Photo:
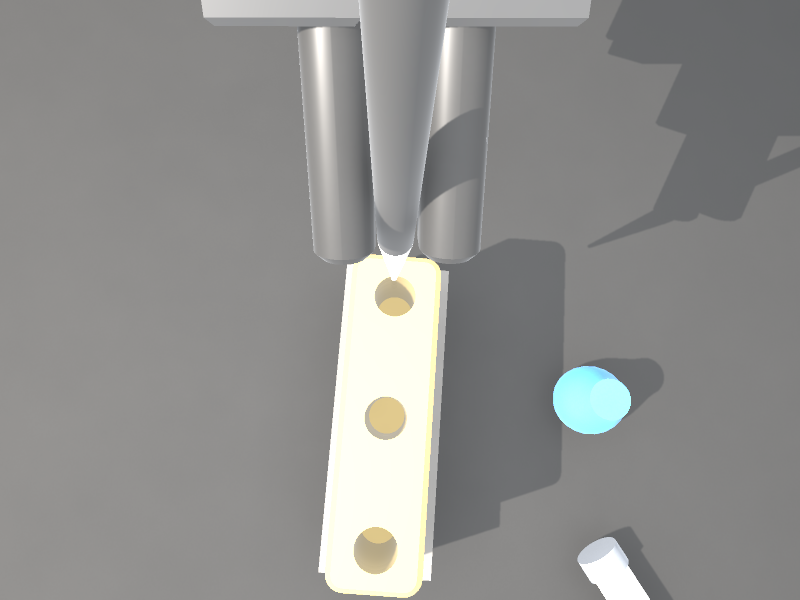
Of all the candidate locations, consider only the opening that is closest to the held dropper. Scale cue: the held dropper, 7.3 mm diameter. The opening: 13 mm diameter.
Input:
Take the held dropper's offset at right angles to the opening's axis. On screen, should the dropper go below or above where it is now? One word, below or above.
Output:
above
